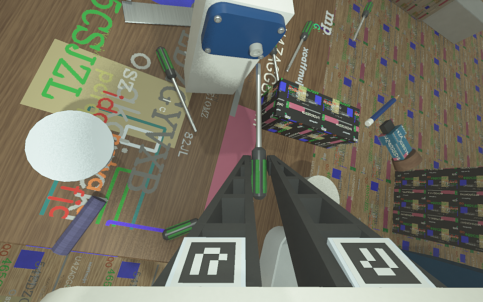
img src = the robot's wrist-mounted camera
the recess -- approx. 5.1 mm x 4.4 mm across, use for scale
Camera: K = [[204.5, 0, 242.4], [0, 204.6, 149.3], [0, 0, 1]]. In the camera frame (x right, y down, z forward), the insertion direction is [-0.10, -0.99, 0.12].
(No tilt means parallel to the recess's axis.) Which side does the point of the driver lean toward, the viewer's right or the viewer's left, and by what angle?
The viewer's right, 6.1°
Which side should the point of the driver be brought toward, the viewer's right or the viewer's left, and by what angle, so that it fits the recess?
The viewer's left, 6.1°
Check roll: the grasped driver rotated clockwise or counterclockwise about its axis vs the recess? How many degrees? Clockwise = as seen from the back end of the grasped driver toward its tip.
Unclear from this view: somewhere between 15.0° clockwise and 60.0° counterclockwise. A closer look or another angle would help.
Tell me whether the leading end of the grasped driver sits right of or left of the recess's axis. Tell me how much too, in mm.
right, 0.5 mm
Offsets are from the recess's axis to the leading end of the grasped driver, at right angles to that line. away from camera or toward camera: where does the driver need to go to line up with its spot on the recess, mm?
toward camera, 5.8 mm
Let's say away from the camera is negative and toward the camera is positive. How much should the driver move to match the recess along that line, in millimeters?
+5.8 mm
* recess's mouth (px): (256,53)
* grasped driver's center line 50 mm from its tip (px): (258,123)
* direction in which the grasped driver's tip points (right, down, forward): [0.00, -0.99, 0.10]
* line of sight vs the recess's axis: 58.6°
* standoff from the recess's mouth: 6.4 mm
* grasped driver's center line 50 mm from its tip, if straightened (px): (265,123)
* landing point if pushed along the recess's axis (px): (257,57)
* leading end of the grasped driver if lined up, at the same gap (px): (257,60)
